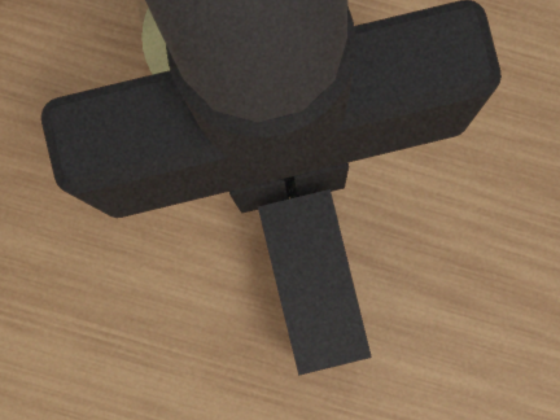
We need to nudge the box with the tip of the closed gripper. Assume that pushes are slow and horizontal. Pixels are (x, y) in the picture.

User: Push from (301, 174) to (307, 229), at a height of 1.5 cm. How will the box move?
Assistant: It slides along with almost no turn.

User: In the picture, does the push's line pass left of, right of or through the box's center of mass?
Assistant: Through it

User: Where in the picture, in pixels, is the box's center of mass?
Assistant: (314, 287)

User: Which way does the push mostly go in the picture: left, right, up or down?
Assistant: down
